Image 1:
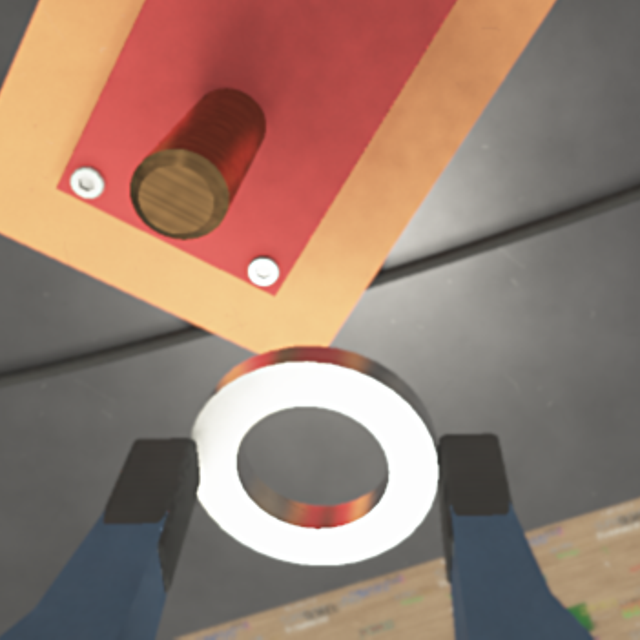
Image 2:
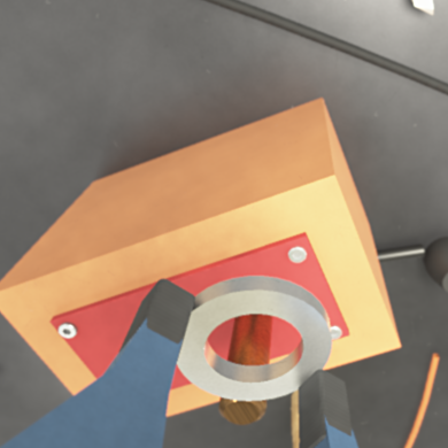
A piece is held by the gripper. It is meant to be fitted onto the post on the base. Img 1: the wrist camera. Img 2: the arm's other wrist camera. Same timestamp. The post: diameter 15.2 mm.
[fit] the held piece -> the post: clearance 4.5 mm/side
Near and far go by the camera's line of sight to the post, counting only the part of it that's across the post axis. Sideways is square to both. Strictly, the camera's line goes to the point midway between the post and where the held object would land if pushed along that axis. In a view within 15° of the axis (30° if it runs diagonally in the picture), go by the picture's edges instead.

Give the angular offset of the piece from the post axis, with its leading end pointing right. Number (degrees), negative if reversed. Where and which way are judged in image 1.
+5.4
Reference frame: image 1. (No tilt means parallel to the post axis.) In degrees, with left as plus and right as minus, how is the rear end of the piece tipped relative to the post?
+5.4°
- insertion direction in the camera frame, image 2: [-0.04, -0.45, 0.89]
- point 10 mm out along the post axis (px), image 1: (158, 225)
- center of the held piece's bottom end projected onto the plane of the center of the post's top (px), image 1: (323, 404)
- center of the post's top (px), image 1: (176, 200)
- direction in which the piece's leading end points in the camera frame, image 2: [-0.11, -0.51, 0.85]
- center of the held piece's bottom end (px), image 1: (318, 447)
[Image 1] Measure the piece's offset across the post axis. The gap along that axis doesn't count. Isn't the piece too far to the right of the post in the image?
Yes
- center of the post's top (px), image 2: (241, 412)
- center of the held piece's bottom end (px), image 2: (255, 333)
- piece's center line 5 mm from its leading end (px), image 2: (254, 348)
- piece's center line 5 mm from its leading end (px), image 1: (313, 468)
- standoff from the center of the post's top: 11.4 mm
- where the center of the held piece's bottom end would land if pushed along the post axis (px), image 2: (258, 304)
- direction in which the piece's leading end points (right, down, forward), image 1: [0.02, -0.38, 0.93]
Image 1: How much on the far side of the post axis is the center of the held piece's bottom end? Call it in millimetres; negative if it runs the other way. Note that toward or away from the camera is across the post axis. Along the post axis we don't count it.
+29.5
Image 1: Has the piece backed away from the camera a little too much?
Yes
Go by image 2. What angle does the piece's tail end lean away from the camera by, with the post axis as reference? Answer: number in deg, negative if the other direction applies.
+3.4
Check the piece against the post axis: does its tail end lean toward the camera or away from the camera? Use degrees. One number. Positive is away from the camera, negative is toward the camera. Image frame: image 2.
+3.4
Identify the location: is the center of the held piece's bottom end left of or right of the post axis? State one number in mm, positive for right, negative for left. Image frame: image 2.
+0.9
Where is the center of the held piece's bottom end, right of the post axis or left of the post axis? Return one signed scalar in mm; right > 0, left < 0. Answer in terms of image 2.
+0.9
